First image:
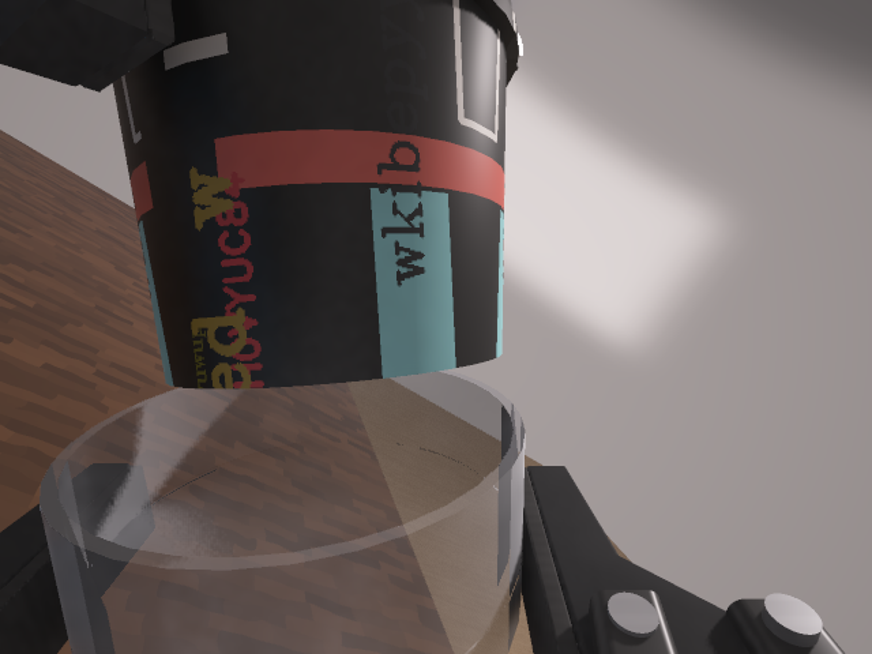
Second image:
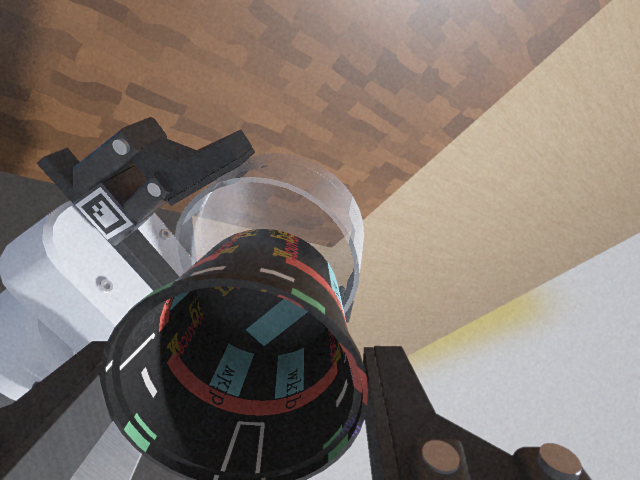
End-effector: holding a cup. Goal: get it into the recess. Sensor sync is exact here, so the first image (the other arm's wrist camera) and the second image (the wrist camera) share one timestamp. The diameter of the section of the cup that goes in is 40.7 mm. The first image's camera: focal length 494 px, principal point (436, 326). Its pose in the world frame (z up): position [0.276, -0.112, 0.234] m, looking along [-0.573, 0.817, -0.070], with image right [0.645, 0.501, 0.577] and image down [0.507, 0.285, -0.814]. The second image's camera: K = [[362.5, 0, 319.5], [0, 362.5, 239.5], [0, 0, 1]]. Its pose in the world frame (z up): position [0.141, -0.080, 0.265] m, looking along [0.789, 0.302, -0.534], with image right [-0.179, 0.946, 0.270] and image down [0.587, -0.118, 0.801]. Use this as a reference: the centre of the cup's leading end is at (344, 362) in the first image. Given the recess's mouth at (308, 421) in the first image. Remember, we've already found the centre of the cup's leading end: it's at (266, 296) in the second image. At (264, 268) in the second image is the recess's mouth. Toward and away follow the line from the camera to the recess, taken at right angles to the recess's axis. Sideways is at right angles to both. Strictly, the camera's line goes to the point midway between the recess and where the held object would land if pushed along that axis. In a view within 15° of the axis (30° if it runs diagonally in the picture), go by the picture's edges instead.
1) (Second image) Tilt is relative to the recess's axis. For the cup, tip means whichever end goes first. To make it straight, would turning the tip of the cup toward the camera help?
Yes
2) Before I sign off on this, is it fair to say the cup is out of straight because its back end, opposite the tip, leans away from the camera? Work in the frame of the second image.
No
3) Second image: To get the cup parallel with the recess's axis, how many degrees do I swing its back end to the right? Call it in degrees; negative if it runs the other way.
-4
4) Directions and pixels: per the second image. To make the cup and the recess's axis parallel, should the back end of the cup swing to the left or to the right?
left
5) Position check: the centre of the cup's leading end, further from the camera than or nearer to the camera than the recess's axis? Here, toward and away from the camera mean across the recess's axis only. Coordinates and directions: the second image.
further
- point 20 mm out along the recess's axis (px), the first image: (296, 270)
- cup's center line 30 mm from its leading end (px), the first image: (326, 129)
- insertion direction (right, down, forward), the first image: [0.02, 0.98, 0.22]
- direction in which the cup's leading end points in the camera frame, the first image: [0.07, 1.00, 0.03]
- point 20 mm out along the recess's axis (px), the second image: (240, 311)
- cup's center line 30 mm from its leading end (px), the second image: (244, 369)
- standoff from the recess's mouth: 8 mm
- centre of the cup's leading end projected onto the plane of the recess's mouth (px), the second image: (274, 280)
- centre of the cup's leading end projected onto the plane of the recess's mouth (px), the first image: (347, 419)
